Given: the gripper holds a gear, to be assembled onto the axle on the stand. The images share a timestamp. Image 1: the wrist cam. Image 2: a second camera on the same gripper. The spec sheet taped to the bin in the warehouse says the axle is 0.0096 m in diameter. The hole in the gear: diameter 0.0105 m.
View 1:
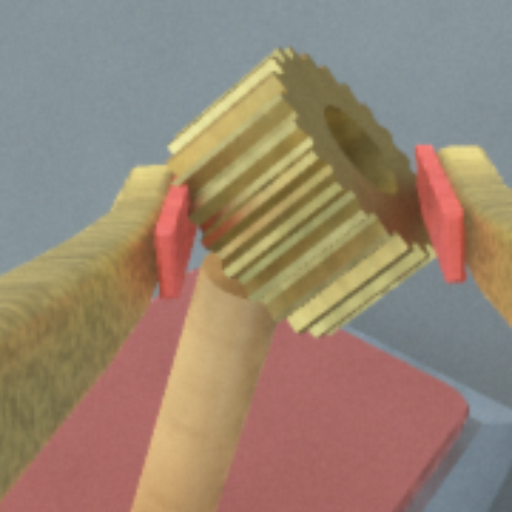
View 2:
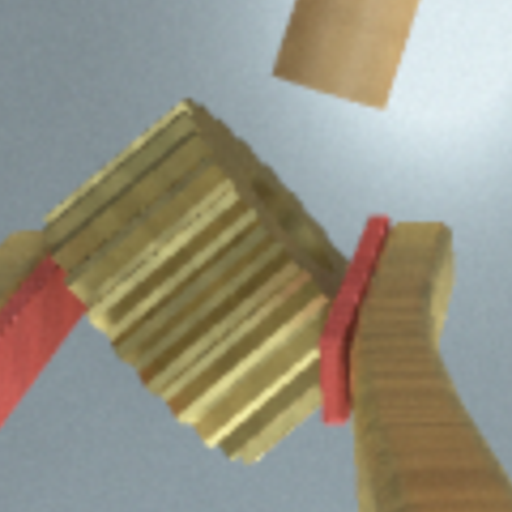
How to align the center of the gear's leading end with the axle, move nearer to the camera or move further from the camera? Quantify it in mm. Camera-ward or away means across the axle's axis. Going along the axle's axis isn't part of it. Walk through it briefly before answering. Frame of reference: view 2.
View 2: leading end at (289, 220), axle at (328, 92)
View 1: leading end at (256, 232), axle at (246, 273)
Let g be the gap along the axis, d the offset away from view 2's camera, and s the offset to the right in view 2
s ≈ 0.2 mm
In view 2 it looks 10.1 mm out along the axis: 1.0 g - 0.02 d = 10.1
In view 1 it looks 4.1 mm out along the axis: 0.85 g + 0.52 d = 4.1
Solving: g = 9.9 mm, d = -8.4 mm
So: 8.4 mm further
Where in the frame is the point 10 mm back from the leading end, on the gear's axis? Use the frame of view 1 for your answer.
(332, 171)
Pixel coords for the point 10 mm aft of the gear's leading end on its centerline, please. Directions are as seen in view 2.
(188, 306)
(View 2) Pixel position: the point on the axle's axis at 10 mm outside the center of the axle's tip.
(289, 211)
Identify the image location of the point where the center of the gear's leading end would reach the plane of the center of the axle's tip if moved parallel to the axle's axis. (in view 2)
(329, 96)
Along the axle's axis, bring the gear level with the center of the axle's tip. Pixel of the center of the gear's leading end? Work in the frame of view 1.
(231, 314)
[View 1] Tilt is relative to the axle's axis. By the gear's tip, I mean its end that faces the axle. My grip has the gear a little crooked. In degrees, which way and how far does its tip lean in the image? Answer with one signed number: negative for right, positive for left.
32°
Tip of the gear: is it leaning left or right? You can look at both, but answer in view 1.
Left.
